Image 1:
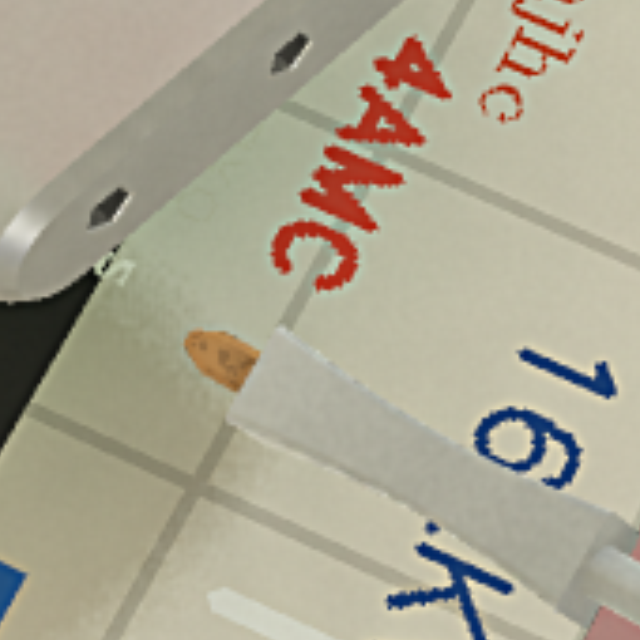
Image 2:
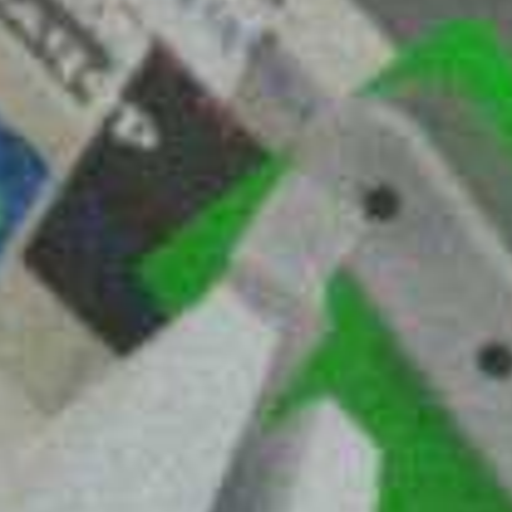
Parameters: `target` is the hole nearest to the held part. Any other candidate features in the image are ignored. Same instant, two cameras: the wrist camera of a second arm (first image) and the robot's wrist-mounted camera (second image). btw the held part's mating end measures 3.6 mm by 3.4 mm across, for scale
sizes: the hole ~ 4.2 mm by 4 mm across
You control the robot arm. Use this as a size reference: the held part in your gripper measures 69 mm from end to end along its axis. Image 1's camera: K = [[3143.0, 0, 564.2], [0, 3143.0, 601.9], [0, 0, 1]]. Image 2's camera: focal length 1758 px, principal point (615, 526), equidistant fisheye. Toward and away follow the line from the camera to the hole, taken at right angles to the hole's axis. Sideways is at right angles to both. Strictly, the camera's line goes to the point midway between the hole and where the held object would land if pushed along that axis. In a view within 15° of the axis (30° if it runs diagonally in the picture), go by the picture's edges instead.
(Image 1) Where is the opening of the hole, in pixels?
(109, 209)
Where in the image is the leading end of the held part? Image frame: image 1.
(190, 339)
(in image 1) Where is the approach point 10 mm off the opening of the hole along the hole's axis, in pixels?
(200, 297)
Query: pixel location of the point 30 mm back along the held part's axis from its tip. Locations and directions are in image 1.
(524, 528)
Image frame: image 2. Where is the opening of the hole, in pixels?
(380, 204)
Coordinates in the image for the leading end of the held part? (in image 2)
(308, 216)
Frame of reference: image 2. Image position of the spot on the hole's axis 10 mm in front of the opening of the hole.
(345, 221)
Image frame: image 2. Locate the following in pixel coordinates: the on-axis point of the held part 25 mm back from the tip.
(269, 297)
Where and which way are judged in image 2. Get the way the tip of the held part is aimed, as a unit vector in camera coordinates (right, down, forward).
[-0.05, -0.41, 0.91]
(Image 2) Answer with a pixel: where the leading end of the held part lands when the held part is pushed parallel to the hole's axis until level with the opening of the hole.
(348, 197)
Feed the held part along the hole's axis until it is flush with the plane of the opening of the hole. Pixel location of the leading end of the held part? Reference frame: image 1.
(89, 241)
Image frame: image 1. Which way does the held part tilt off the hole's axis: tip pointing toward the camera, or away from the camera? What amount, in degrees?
away, 5 degrees
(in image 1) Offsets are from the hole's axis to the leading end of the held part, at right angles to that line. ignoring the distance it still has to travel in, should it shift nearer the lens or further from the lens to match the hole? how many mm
nearer the lens, 1.5 mm
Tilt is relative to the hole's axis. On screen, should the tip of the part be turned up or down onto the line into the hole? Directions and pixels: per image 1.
up
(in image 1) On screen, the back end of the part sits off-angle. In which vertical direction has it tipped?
Up
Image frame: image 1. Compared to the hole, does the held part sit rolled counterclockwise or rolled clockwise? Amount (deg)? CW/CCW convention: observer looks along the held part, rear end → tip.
Unclear from this view: probably between 5 degrees clockwise and 27 degrees counterclockwise. I'd look again from closer, or from another side.
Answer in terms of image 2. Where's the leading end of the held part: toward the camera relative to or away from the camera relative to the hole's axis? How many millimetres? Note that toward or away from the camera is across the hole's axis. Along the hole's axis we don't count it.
away, 2.5 mm
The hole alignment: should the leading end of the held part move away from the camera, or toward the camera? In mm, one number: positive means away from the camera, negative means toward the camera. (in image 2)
-2.5
